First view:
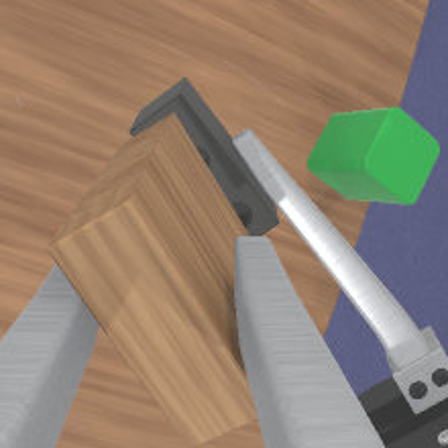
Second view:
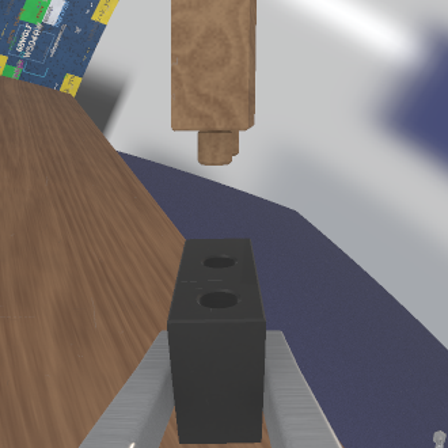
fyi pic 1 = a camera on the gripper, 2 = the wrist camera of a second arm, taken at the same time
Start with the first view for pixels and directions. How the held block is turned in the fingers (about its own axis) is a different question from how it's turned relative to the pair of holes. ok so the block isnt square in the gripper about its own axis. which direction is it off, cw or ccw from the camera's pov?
ccw

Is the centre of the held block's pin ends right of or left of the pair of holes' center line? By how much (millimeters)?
5.4 mm left

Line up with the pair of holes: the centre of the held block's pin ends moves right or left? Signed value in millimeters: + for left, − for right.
-5.4

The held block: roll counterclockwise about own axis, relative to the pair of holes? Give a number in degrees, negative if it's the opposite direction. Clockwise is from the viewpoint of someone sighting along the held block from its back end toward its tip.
-6

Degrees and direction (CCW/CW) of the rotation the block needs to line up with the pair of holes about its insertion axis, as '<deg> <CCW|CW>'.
6 CCW

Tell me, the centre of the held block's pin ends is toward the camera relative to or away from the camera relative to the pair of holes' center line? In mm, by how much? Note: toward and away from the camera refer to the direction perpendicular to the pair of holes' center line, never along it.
7.4 mm toward

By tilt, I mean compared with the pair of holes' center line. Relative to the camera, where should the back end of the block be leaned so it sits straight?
Away from the camera

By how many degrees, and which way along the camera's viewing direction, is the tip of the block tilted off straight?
2° away from the camera

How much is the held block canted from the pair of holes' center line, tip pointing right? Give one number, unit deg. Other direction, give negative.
+1

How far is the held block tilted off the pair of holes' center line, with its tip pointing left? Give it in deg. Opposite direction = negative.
-1
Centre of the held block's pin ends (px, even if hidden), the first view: (192, 186)
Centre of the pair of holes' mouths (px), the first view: (215, 189)
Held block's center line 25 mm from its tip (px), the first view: (185, 223)
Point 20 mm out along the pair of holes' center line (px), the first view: (215, 216)
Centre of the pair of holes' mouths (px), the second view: (219, 277)
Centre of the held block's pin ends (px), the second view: (220, 159)
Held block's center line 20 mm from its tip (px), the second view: (220, 60)
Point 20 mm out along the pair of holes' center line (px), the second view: (217, 176)
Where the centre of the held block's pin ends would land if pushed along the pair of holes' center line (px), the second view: (221, 260)
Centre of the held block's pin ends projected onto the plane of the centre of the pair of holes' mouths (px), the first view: (195, 160)
